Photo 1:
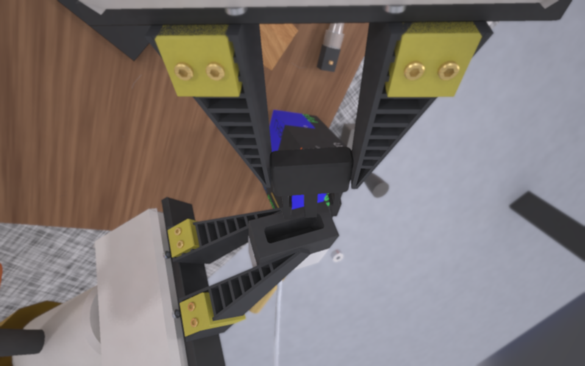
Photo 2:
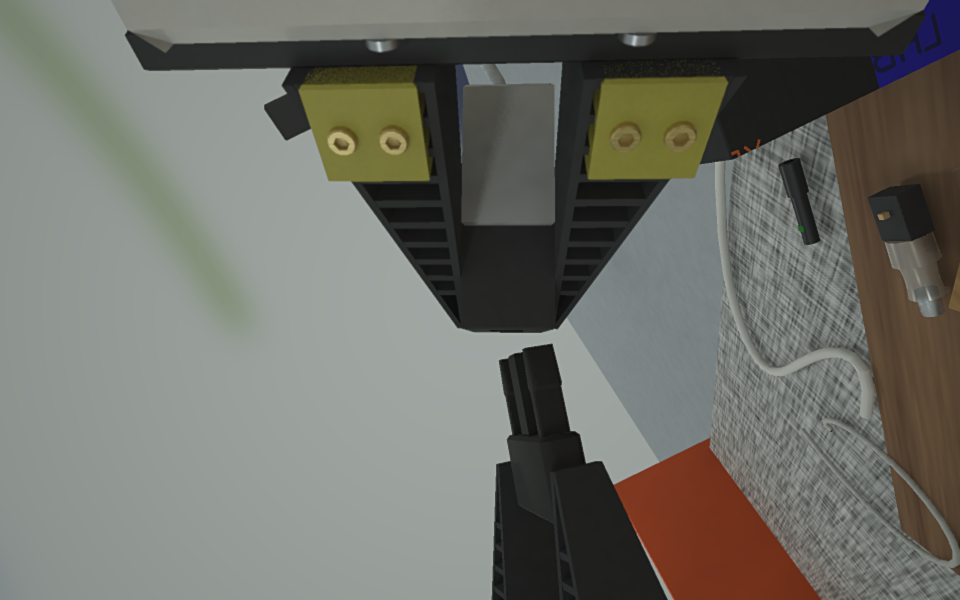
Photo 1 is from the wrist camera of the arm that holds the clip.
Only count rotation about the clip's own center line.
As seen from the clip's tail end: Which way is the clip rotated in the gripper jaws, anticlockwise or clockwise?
Anticlockwise
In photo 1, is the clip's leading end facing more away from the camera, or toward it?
Away
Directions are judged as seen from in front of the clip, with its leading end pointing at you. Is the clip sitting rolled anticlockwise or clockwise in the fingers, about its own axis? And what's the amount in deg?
Clockwise, 6°
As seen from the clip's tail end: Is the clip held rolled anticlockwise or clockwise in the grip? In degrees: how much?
Anticlockwise, 6°
